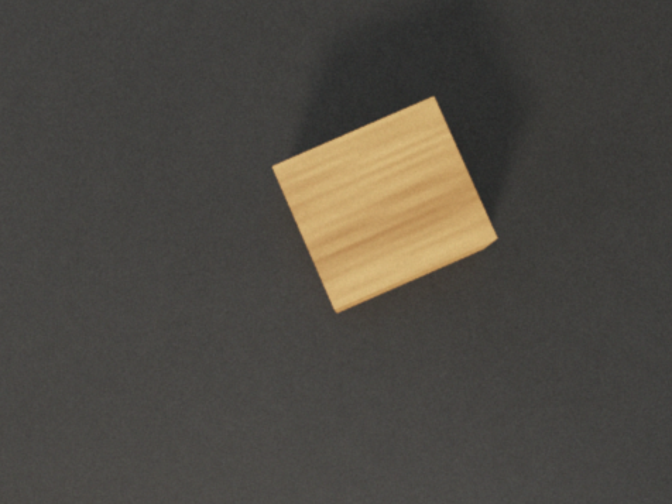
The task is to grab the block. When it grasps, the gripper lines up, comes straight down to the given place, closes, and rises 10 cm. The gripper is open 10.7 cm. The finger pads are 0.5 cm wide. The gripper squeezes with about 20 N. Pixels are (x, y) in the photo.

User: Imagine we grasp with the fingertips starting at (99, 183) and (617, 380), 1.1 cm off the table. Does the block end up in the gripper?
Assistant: No
